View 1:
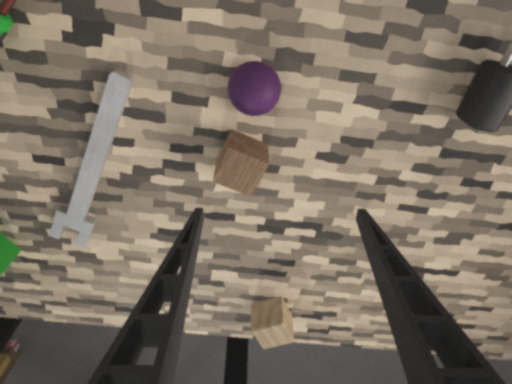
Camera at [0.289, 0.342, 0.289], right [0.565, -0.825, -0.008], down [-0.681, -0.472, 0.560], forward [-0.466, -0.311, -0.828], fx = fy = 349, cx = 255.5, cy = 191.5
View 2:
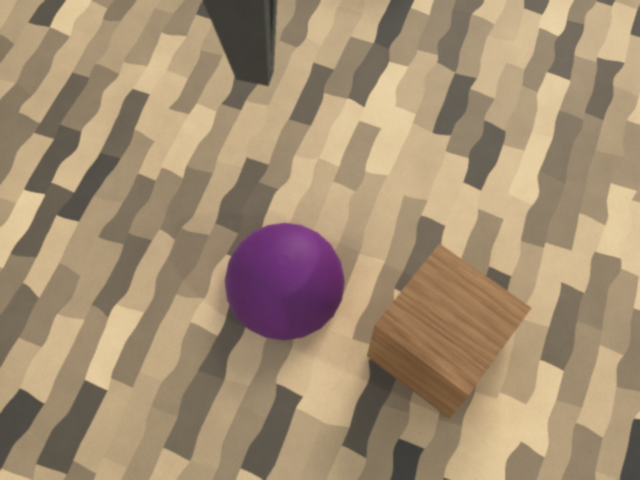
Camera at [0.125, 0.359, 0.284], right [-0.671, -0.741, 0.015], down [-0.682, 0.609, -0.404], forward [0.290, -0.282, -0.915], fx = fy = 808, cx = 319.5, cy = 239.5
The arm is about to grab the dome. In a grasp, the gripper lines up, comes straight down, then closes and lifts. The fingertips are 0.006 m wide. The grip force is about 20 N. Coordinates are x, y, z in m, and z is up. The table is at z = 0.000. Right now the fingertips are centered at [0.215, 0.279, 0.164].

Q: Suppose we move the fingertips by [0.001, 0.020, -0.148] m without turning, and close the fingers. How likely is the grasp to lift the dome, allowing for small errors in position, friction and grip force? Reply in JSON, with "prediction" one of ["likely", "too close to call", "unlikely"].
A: {"prediction": "unlikely"}
